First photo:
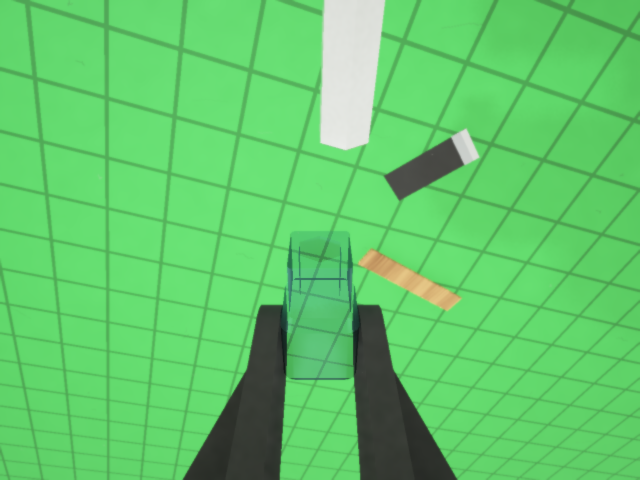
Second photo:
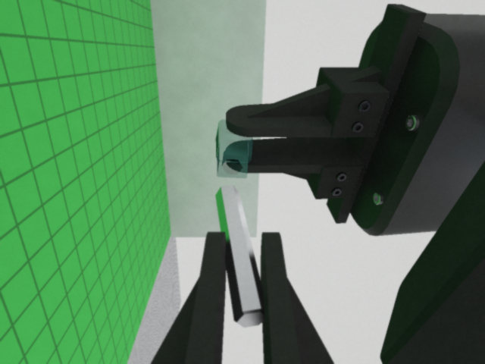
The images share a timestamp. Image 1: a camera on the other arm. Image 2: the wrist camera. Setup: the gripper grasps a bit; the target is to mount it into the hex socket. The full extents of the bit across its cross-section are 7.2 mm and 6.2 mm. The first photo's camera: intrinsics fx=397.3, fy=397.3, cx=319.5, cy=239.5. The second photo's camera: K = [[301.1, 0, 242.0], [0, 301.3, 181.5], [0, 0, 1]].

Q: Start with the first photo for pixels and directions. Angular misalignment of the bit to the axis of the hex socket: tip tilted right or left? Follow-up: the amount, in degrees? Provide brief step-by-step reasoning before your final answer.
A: Tip at (343, 139)
10 mm back along its center line: (348, 61)
If it were straight, that would be at (345, 57)
The difference has a component of 2.4 px right
At about 8.4 px/mm, that's 2.4 / 8.4 = 0.3 mm
Its rear end leans asin(0.3 / 10) = 2° that way, so its tip points left
=> 2° left
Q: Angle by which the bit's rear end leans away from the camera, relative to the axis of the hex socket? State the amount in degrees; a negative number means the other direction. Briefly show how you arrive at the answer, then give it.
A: Tip at (343, 139)
10 mm back along its center line: (348, 61)
If it were straight, that would be at (345, 57)
The difference has a component of 2.3 px toward the camera
At about 1.21 px/mm, that's 2.3 / 1.21 = 1.9 mm
Its rear end leans asin(1.9 / 10) = 11° that way, so its tip points away from the camera
=> -11
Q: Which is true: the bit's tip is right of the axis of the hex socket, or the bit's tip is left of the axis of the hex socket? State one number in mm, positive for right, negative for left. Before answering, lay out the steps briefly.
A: Tip at (343, 139), hex socket at (320, 248)
Gap along the axis ≈ 17.1 mm
Pushed straight in, it lands at (339, 246)
Its miss has a component of 19.8 px right
Scale that way ≈ 6.4 px/mm
Offset = 19.8 / 6.4 = 3.1 mm
=> 3.1
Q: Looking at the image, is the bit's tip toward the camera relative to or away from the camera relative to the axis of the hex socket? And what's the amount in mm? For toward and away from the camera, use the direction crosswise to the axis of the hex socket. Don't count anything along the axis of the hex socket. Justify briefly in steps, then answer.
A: The first photo: tip at (343, 139), hex socket at (320, 248)
The second photo: tip at (227, 192), hex socket at (232, 166)
Let g be the gap along the axis, d the offset away from the first photo's camera, and s the offset to the right in the first photo
s ≈ 3.1 mm
In the first photo it looks 14.7 mm out along the axis: 0.84 g + 0.54 d - 0.02 s = 14.7
In the second photo it looks -0.8 mm across the axis (right is positive): -1.0 d - 0.02 s = -0.8
Solving: g = 17.1 mm, d = 0.7 mm
=> 0.7 mm away
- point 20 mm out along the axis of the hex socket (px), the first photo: (320, 118)
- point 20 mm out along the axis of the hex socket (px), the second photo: (228, 207)
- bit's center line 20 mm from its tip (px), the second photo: (237, 245)
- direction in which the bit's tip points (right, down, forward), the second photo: [-0.17, -0.62, 0.77]
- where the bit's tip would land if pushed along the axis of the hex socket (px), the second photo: (230, 159)
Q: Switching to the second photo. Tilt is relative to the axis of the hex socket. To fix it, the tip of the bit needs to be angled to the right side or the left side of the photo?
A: It needs to be angled to the right side.
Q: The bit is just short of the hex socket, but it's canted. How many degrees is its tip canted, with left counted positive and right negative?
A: +11°
